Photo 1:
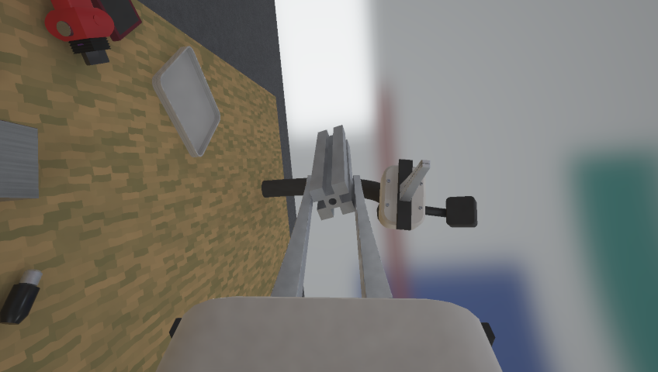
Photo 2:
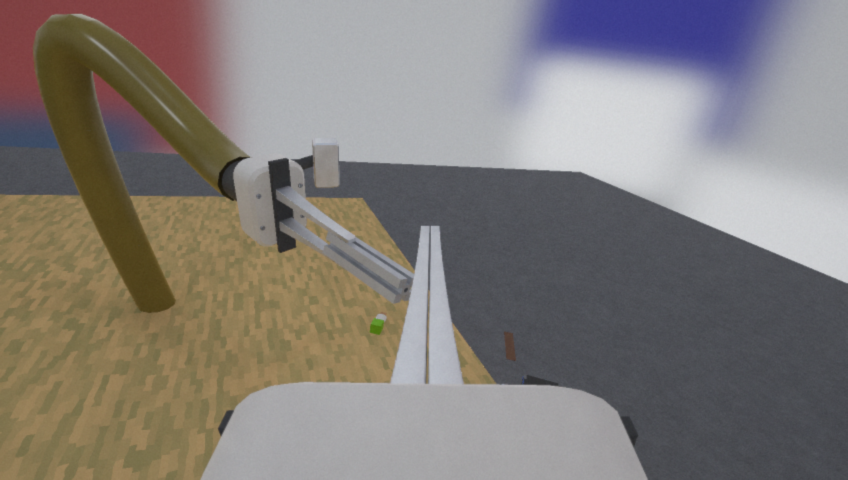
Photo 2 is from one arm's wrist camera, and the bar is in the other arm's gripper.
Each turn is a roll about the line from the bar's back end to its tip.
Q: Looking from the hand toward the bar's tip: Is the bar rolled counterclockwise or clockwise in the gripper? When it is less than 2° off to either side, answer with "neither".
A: counterclockwise
